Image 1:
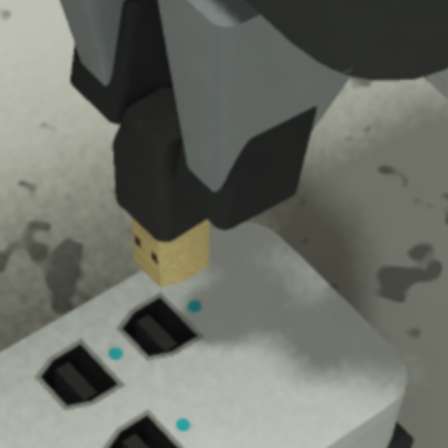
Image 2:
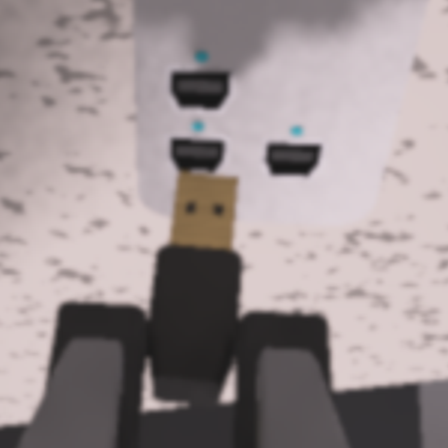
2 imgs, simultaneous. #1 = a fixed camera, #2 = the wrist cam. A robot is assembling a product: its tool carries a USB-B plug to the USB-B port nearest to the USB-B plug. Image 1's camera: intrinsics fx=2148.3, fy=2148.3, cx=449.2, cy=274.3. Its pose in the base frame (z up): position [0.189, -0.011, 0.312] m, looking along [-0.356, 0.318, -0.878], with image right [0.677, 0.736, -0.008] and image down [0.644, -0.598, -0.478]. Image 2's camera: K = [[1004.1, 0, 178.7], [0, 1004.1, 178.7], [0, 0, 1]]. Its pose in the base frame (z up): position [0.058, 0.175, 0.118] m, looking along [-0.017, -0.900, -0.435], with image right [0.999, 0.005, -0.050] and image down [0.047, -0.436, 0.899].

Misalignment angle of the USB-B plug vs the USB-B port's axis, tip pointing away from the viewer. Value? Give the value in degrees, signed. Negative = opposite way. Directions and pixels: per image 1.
1

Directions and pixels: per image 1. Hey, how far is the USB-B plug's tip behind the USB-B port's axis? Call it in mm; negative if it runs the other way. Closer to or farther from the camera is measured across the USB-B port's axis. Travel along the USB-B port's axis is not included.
-1.8

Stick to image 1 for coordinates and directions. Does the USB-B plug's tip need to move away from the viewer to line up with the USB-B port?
Yes

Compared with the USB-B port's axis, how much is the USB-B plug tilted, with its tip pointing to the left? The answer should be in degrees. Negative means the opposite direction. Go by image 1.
-5
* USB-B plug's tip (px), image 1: (168, 262)
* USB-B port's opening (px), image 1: (157, 329)
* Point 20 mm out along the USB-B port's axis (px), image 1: (168, 240)
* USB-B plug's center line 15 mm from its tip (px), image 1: (166, 190)
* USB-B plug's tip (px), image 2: (207, 189)
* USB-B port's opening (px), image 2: (200, 90)
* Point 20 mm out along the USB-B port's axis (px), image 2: (195, 197)
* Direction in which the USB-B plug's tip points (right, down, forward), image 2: [0.10, -0.81, 0.58]
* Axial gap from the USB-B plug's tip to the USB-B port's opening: 17.7 mm
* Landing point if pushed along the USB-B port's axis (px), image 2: (210, 95)
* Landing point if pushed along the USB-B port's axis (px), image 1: (159, 340)

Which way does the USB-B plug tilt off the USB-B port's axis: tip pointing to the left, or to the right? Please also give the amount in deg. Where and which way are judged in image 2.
3 degrees right

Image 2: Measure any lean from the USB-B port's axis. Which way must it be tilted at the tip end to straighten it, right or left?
left
